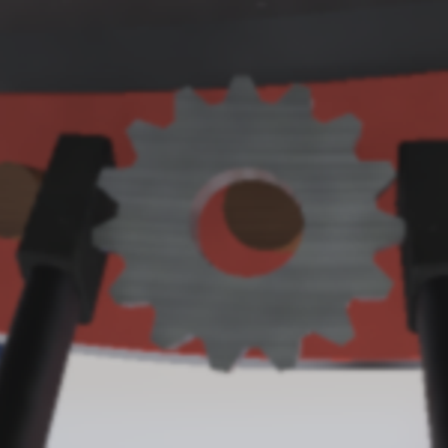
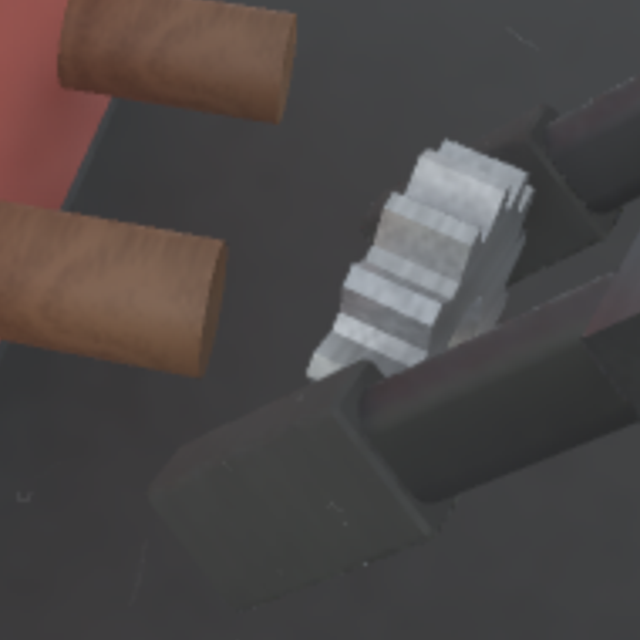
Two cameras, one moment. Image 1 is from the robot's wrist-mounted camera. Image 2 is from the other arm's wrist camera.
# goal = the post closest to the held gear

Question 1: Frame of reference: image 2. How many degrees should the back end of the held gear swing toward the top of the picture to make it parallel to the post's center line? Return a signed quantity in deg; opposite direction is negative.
14

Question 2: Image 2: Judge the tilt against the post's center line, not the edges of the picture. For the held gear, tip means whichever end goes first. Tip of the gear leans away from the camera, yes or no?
Yes

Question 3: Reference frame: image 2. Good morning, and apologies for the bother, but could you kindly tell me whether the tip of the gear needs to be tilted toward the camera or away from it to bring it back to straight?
Toward

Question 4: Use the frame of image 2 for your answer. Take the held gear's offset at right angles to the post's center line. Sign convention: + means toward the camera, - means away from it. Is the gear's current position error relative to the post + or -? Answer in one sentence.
The error is +.
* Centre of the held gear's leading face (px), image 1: x=251, y=229
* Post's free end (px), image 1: x=265, y=207
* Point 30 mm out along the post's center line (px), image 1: x=179, y=191
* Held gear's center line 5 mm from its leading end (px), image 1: x=248, y=225
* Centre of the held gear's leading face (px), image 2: x=370, y=330
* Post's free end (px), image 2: x=213, y=309
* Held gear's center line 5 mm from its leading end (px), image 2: x=419, y=353
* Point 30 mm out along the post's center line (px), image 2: x=517, y=366
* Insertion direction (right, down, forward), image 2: [-0.97, -0.15, 0.17]
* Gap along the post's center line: 16 mm
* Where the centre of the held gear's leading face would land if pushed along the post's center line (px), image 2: x=208, y=300
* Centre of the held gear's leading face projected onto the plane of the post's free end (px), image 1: x=289, y=233
